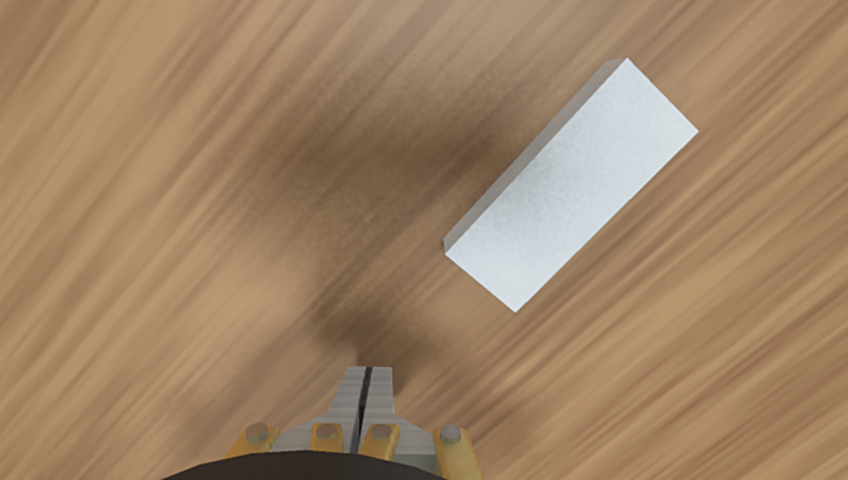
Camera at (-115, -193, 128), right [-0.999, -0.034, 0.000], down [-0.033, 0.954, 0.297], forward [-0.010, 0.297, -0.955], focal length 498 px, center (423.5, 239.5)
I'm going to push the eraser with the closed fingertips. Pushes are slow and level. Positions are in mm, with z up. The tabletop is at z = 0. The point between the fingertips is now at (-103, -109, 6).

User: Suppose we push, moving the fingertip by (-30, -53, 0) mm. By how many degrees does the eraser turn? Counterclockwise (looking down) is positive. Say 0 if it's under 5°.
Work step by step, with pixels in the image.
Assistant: The push goes from (369, 394) to (490, 217).
In the image, it goes mostly up.
The center of mass is at (559, 189).
The push's line passes left of the center of mass.
Pushing up, left of the center of mass, turns it clockwise.
Answer: -15

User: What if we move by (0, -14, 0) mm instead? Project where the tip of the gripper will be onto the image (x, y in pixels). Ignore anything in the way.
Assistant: (370, 349)
